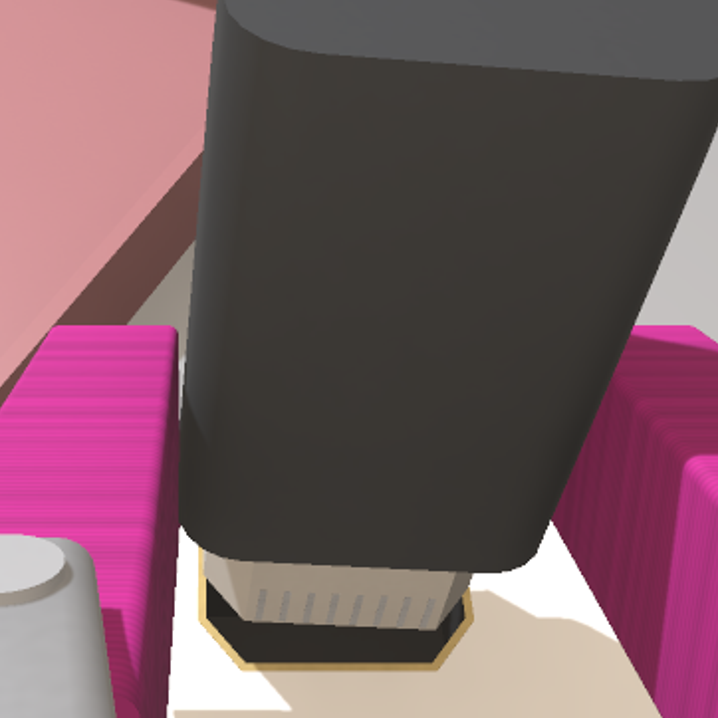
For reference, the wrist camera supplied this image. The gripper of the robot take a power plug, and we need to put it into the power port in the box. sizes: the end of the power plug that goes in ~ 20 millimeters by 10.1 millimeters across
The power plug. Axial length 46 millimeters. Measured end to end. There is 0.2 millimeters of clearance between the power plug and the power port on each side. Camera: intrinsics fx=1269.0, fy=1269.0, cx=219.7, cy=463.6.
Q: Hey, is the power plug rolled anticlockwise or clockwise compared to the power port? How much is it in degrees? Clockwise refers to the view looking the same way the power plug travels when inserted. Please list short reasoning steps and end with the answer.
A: Across its bottom, its midline runs from [203, 565] to [465, 579]
Matched to the power port, that would run from [203, 565] to [465, 579]
So it's rolled about 0°
Answer: 0 degrees
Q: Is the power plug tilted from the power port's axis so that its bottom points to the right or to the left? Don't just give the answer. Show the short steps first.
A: Bottom at [335, 572]
30 mm back along its center line: [412, 255]
If it were straight, that would be at [371, 270]
The difference has a component of 39.3 px to the right
At about 17.46 px/mm, that's 39.3 / 17.46 = 2.3 mm
Its back end leans asin(2.3 / 30) = 4° that way, so its bottom points to the left
Answer: Left
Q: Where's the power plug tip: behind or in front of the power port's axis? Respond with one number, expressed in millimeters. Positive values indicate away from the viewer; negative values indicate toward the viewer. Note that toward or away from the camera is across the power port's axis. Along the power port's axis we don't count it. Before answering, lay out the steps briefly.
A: Bottom at [335, 572], power port at [334, 606]
Gap along the axis ≈ 5.7 mm
Pushed straight in, it lands at [330, 614]
Its miss has a component of 8.4 px toward the viewer
Scale that way ≈ 10.58 px/mm
Offset = 8.4 / 10.58 = 0.8 mm
Answer: -0.8
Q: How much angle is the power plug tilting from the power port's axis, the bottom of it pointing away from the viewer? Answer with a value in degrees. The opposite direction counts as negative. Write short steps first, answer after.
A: If it were straight, the power plug would be seen about 35° from end-on
It's seen about 39° from end-on
Its back end leans 39 - 35 = 4° away from the viewer, so its bottom points toward the viewer
Answer: -4
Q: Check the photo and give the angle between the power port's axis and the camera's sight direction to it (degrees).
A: 34
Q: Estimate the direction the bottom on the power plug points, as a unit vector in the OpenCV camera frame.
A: [-0.08, 0.68, 0.73]
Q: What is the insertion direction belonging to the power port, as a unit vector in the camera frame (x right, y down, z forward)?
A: [0.00, 0.64, 0.77]
